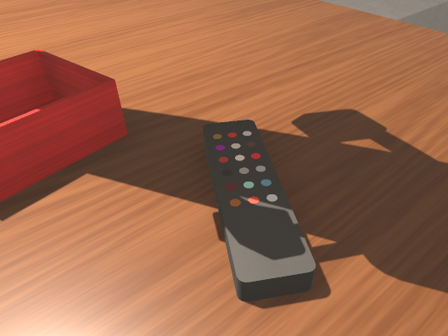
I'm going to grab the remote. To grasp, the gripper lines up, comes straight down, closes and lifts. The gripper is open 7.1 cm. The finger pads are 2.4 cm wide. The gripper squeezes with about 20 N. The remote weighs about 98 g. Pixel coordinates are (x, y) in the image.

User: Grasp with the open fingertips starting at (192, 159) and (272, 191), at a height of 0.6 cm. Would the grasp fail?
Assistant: Yes
